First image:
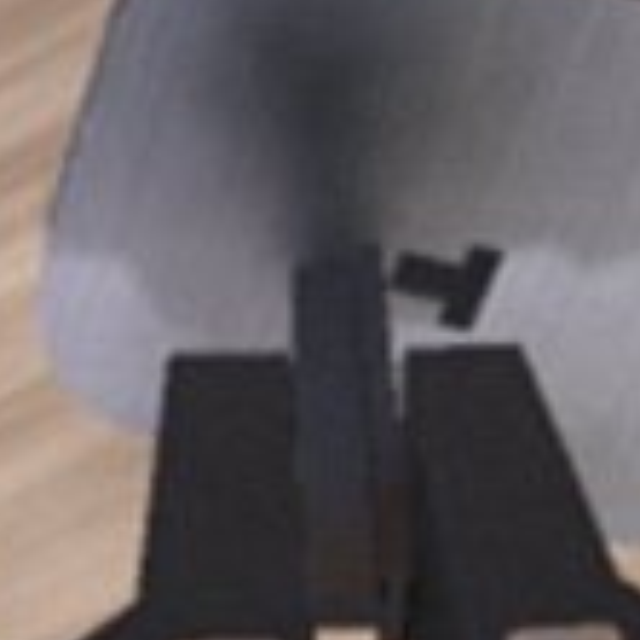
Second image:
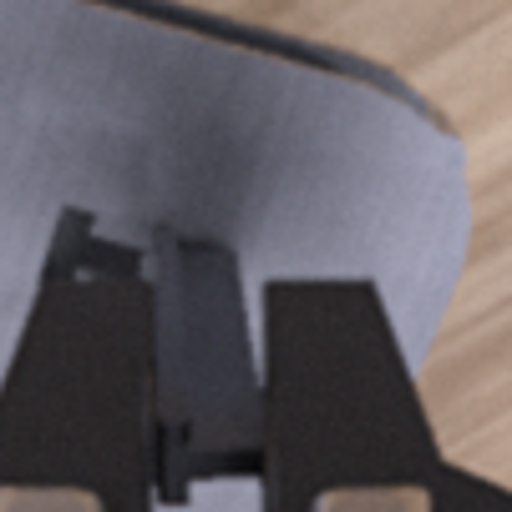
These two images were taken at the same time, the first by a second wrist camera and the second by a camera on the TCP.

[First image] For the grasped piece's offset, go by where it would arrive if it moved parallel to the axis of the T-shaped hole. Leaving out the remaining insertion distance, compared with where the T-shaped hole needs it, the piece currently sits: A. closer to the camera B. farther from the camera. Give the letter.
A

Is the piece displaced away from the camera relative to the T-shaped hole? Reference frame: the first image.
No

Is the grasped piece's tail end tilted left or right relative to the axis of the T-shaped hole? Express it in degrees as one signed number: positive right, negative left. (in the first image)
-2

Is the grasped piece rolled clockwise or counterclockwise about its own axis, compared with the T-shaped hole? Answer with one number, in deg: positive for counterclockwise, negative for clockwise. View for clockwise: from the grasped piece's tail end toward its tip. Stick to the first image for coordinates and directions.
18

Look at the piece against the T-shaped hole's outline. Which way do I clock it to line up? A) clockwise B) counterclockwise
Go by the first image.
A

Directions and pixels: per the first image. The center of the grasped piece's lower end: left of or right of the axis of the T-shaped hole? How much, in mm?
left, 9 mm

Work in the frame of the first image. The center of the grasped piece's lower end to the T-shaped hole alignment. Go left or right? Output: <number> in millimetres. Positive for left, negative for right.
-9

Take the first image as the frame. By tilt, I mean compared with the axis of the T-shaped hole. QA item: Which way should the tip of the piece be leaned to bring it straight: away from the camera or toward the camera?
The tip should be leaned 2° away from the camera.

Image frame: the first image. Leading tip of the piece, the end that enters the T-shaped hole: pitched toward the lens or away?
Toward the lens
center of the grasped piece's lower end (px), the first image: (335, 279)
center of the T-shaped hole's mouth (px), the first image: (441, 282)
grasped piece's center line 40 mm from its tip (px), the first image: (354, 611)
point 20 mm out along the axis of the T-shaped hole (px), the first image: (468, 421)
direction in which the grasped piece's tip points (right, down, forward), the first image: [0.03, -0.42, 0.91]
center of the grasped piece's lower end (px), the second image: (194, 265)
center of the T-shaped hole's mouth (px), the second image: (95, 257)
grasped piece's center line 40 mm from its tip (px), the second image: (213, 460)
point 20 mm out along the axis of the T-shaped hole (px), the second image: (84, 350)
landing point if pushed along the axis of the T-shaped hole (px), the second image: (194, 264)
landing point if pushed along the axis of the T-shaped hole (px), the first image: (334, 277)
